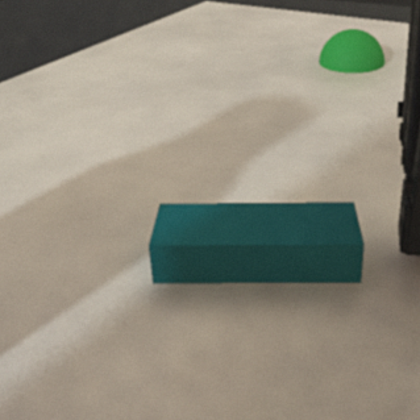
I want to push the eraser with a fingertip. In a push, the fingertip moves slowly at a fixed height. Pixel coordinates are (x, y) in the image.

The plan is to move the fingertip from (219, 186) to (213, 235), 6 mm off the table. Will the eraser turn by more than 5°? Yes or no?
Yes
